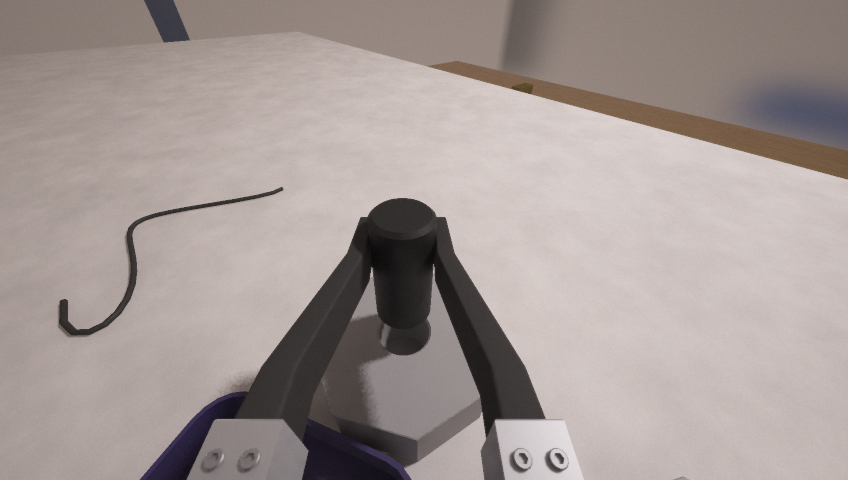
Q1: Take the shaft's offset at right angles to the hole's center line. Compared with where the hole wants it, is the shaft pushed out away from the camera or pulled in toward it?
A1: Pushed out

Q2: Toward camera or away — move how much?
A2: 2.0 mm toward the camera.
